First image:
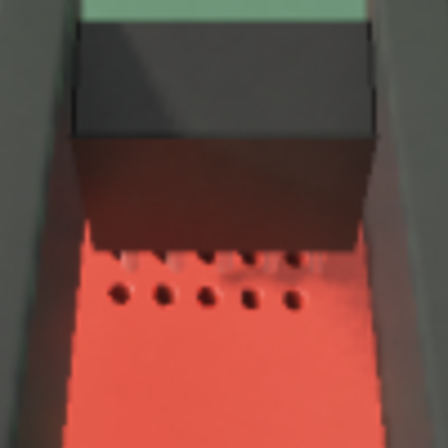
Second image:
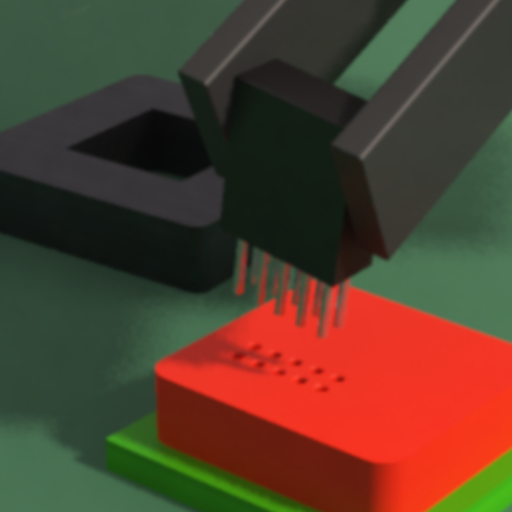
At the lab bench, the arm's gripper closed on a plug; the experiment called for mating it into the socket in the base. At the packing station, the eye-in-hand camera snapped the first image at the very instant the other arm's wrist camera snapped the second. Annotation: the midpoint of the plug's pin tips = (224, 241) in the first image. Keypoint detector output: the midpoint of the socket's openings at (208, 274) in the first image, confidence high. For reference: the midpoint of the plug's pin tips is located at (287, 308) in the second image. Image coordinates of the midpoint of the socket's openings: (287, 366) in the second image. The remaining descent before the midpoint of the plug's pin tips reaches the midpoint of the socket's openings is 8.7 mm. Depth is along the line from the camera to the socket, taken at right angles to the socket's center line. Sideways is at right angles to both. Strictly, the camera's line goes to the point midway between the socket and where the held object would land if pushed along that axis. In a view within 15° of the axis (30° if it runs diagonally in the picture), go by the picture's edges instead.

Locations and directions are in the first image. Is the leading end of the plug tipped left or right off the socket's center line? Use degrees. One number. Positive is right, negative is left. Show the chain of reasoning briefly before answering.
Leading end at (224, 241)
30 mm back along its center line: (224, 82)
If it were straight, that would be at (292, 97)
The difference has a component of 68.0 px left
At about 16.27 px/mm, that's 68.0 / 16.27 = 4.2 mm
Its rear end leans asin(4.2 / 30) = 8° that way, so its leading end points right
Answer: 8
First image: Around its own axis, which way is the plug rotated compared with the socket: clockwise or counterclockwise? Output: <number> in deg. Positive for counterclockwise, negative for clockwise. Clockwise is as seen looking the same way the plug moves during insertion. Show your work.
Across its leading end, its midline runs from (123, 241) to (324, 241)
Matched to the socket, that would run from (123, 241) to (324, 241)
So it's rolled about 0°
Answer: 0
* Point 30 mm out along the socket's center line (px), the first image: (269, 146)
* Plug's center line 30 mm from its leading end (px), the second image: (313, 100)
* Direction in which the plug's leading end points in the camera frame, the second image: [-0.15, 0.80, 0.58]
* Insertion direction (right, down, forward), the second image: [-0.05, 0.87, 0.50]
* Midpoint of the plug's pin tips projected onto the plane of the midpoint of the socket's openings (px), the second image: (287, 367)
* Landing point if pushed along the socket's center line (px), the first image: (208, 273)
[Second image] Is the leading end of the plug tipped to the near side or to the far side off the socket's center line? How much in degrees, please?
Far side, 6°
